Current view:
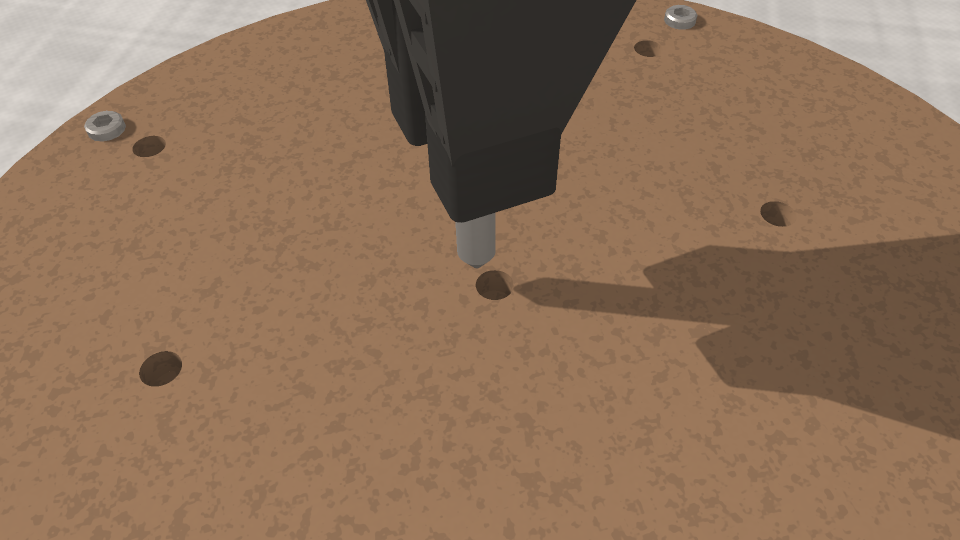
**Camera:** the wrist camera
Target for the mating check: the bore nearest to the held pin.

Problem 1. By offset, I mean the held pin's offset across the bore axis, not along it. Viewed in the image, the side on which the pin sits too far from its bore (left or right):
Left
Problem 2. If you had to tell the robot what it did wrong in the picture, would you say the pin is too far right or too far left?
I'd say it's too far left.
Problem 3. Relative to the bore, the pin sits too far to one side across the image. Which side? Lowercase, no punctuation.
left
